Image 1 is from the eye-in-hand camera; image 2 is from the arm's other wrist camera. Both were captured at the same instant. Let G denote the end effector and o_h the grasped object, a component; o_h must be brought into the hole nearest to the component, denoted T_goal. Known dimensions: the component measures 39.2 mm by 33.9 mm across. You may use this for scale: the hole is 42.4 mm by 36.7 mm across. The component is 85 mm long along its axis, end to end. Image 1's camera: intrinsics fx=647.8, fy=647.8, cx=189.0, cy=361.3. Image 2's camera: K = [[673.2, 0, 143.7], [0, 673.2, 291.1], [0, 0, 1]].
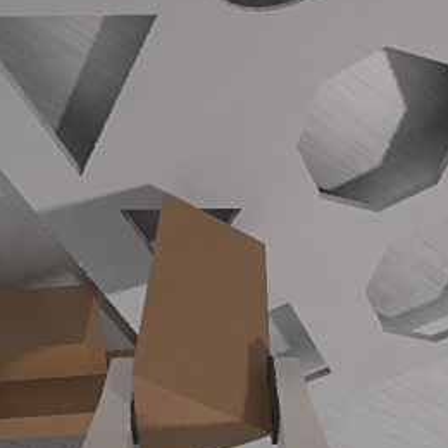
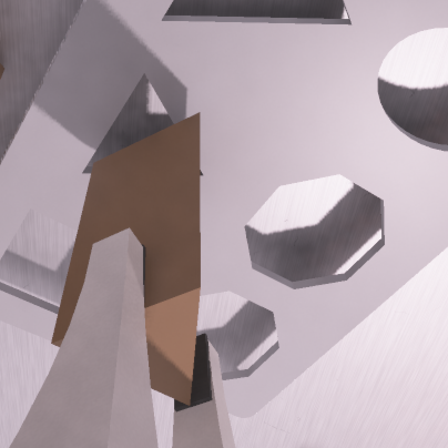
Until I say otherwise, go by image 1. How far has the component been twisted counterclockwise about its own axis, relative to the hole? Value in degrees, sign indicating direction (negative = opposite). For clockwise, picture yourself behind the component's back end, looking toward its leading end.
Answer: -30
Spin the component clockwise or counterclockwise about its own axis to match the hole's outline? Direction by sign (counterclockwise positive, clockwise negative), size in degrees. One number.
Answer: 30
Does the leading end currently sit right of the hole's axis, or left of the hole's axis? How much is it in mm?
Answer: right, 6 mm
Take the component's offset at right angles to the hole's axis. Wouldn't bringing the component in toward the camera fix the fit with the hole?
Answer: No
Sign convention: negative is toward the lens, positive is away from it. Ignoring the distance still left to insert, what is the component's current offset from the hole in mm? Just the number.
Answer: -4
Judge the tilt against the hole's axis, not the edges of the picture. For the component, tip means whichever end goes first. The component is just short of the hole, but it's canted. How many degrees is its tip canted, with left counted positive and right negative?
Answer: -2°
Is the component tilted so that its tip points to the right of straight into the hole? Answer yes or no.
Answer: yes
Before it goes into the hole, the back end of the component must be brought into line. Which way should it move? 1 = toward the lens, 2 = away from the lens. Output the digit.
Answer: 1
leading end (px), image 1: (199, 242)
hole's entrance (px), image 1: (181, 239)
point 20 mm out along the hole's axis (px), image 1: (179, 271)
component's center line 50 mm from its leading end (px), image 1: (190, 338)
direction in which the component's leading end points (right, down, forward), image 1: [0.06, -0.69, 0.73]
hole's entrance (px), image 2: (143, 143)
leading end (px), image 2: (161, 165)
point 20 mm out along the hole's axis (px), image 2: (142, 175)
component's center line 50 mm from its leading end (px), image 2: (154, 257)
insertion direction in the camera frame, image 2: [0.02, -0.67, 0.74]
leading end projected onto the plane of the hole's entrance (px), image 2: (161, 154)
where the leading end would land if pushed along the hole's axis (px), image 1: (199, 231)
